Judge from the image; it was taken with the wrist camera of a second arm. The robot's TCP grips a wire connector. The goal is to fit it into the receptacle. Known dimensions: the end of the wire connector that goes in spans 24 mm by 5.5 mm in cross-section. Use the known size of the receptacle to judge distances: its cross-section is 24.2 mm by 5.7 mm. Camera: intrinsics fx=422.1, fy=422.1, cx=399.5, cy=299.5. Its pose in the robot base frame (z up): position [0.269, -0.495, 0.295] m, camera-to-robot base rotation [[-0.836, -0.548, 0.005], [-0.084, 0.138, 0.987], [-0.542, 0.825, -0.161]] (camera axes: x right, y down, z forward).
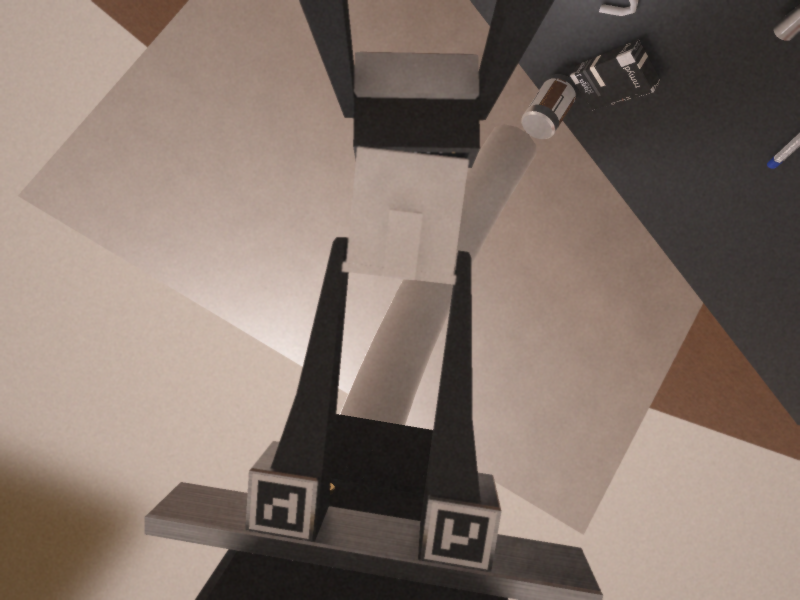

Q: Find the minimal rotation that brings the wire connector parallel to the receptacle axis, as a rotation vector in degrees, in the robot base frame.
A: [15, -5, 9]

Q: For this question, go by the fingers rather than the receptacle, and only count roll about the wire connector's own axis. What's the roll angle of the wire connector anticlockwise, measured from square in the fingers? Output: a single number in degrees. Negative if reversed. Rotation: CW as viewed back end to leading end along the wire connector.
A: -3

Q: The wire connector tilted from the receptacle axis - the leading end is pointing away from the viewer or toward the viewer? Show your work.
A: If it were straight, the wire connector would be seen about 63° from end-on
It's seen about 80° from end-on
Its back end leans 80 - 63 = 17° away from the viewer, so its leading end points toward the viewer
=> Toward

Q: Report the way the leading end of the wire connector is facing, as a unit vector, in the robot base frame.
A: [0.44, -0.31, -0.84]

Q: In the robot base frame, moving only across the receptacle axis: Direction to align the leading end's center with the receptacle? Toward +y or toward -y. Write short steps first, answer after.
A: Move to the right ≈ 0.6 mm, along [-0.84, -0.12, -0.54]
Move away from the viewer ≈ 5.8 mm, along [-0.10, 0.99, -0.07]
y: 0.6 × -0.12 + 5.8 × 0.99 = 5.7 mm
=> +y

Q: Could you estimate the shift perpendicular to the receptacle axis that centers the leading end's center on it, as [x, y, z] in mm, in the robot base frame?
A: [-1.0, 5.7, -0.7]

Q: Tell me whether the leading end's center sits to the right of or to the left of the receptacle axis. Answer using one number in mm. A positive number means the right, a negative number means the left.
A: -0.6

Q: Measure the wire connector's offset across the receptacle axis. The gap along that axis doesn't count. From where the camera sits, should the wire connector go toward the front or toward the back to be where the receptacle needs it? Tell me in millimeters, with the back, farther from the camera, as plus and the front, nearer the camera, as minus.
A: +5.8 mm

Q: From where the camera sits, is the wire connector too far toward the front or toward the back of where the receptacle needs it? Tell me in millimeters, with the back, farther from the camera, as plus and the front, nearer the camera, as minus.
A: -5.8 mm

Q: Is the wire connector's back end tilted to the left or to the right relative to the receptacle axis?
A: Left

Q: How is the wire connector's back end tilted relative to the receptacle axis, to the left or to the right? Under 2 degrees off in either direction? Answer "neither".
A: Left
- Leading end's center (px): (413,154)
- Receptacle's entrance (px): (415,157)
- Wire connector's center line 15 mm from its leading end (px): (405,223)
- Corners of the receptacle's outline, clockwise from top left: (362,151), (469,152), (464,163), (364,162)
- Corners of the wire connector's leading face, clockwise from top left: (357,146), (469,158), (465,163), (360,150)
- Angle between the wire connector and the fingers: 0 degrees
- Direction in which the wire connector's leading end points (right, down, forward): [0.11, -0.98, -0.16]
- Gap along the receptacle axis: 2.2 mm
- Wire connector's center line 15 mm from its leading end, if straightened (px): (413,220)
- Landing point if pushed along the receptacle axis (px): (413,145)
